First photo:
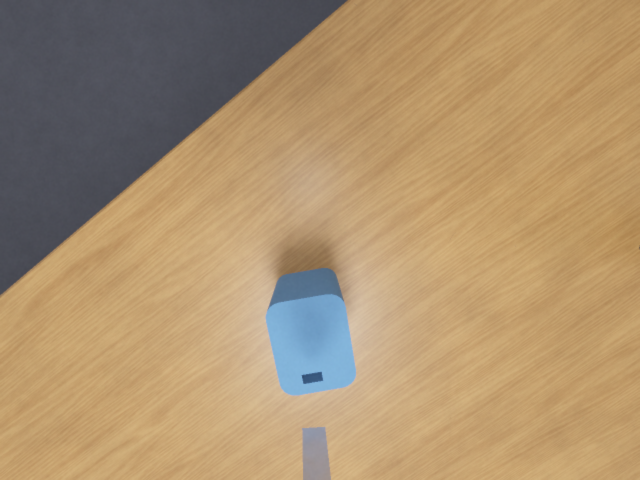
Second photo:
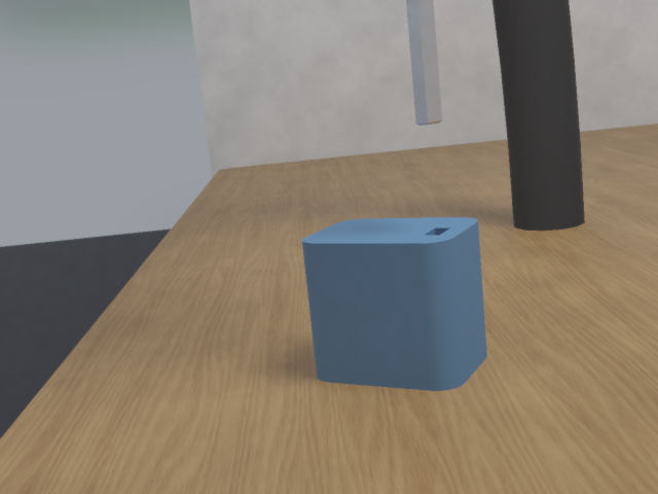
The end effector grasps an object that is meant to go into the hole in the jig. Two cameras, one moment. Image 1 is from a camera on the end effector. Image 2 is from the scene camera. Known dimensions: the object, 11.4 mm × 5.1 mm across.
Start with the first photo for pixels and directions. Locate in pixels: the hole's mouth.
(312, 377)

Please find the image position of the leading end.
(313, 430)

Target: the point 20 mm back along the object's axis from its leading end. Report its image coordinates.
(315, 466)

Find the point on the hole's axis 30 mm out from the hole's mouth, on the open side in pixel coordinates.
(312, 413)

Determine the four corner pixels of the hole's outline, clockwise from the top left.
(301, 375), (321, 371), (323, 380), (303, 384)

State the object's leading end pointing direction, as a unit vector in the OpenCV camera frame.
[-0.07, -0.16, 0.98]

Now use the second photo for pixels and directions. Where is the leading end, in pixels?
(429, 124)

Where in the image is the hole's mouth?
(437, 231)

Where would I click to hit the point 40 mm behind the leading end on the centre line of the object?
(421, 17)

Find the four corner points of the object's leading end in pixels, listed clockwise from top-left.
(419, 125), (431, 123), (439, 122), (427, 124)

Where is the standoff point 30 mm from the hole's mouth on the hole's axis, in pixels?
(431, 155)

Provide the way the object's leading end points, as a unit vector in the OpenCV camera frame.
[0.10, 0.98, 0.16]

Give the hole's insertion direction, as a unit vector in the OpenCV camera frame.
[0.10, 0.97, 0.20]

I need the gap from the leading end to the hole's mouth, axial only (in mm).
41.9 mm

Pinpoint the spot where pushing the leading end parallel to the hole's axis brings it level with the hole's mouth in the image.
(437, 231)

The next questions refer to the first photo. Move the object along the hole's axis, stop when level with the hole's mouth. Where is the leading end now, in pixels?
(312, 377)

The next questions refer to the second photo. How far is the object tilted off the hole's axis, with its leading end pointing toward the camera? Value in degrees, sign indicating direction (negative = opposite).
2.5

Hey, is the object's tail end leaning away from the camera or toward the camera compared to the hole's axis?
away

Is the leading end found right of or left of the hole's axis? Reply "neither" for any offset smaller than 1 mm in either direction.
neither

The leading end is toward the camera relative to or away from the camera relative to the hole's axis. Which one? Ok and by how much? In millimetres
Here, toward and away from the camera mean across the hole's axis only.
away, 0.2 mm

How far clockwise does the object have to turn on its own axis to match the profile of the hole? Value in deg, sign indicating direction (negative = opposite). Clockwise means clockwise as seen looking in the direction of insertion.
-9.0

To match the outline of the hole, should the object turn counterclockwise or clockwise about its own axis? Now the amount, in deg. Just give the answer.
counterclockwise, 9.0°

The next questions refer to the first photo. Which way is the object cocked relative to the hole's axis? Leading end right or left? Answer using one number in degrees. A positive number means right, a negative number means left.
-2.1

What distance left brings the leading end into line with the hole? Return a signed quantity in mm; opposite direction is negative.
0.2
